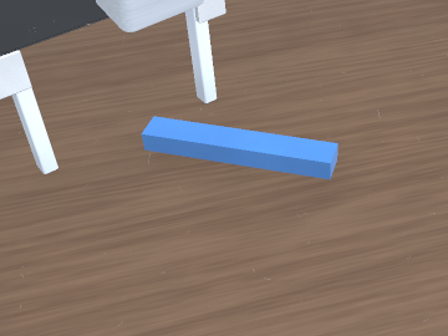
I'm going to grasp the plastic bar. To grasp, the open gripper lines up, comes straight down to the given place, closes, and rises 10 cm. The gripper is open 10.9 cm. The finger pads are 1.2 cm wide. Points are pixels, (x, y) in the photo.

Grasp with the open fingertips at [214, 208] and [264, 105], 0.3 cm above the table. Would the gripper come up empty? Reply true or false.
false
